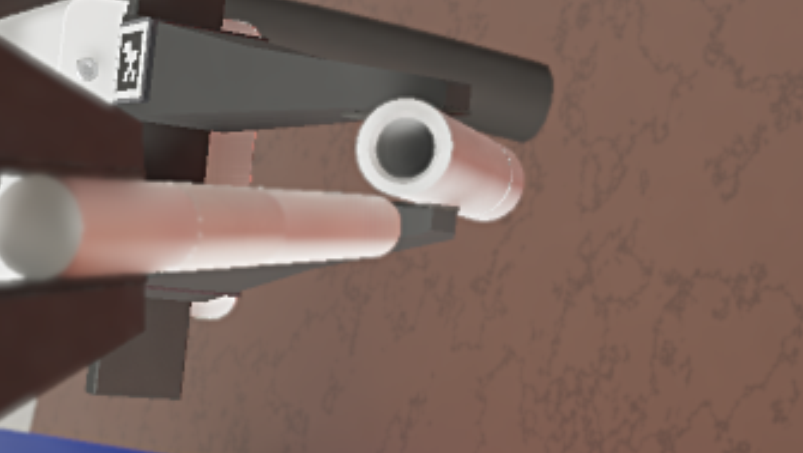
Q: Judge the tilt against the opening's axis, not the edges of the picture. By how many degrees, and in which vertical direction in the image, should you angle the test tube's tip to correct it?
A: 3° down
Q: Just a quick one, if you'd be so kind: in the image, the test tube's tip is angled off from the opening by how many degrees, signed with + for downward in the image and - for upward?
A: -3°
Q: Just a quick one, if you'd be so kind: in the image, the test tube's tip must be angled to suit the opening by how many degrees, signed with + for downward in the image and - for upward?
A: +3°
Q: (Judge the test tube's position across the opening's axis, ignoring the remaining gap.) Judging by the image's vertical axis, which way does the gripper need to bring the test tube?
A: Up
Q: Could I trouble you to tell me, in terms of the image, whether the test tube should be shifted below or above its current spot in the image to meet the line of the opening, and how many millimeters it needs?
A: Above, 11 mm
